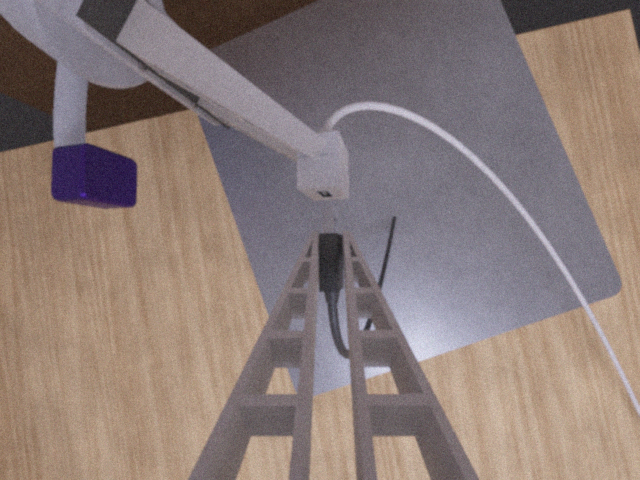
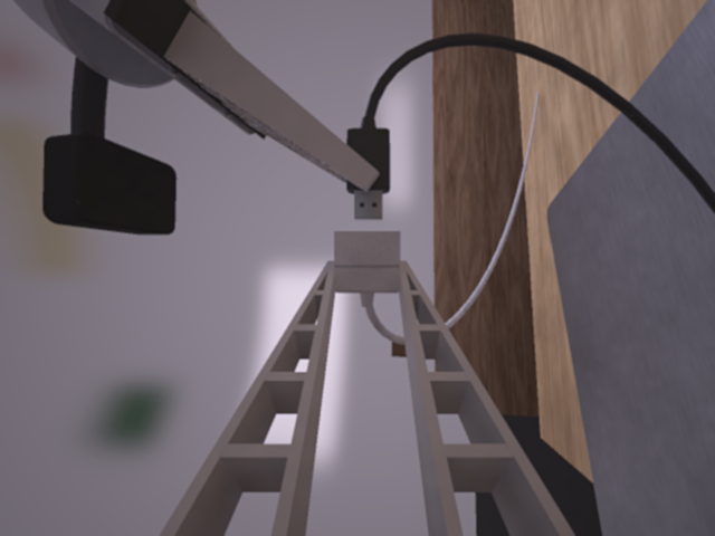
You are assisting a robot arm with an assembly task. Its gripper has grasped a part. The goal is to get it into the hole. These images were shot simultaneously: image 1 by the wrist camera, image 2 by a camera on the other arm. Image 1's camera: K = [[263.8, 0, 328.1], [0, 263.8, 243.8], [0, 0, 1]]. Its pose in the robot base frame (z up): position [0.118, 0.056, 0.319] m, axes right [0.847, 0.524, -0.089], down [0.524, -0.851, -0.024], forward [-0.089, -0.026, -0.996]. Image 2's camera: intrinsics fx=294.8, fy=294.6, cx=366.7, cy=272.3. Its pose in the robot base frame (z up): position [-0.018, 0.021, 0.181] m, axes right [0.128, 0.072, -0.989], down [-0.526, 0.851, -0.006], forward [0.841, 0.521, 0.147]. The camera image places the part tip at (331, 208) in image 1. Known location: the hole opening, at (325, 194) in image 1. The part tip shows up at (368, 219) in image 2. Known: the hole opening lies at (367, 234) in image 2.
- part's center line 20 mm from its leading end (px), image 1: (331, 252)
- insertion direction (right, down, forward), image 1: [-0.01, -1.00, 0.03]
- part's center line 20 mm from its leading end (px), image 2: (368, 172)
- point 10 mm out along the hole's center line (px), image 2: (367, 210)
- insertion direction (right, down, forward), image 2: [0.00, 1.00, -0.01]
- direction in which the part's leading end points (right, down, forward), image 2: [0.00, 1.00, -0.01]
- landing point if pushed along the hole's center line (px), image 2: (368, 235)
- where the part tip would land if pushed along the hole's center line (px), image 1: (331, 194)

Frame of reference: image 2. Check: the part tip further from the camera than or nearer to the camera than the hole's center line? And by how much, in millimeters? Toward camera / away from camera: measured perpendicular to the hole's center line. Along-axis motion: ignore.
further, 2.7 mm

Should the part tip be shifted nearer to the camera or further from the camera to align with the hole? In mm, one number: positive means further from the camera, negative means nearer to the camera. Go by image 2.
-2.7

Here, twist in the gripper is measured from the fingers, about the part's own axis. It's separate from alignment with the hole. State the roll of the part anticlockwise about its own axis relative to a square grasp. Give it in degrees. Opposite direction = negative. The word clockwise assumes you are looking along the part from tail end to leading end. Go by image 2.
12

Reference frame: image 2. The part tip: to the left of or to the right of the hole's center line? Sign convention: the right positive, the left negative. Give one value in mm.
0.5

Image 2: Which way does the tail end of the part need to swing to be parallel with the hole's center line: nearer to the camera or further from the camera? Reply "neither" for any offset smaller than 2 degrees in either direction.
neither

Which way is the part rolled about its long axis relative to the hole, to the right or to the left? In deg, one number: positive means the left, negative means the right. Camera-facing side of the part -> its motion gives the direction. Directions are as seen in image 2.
1
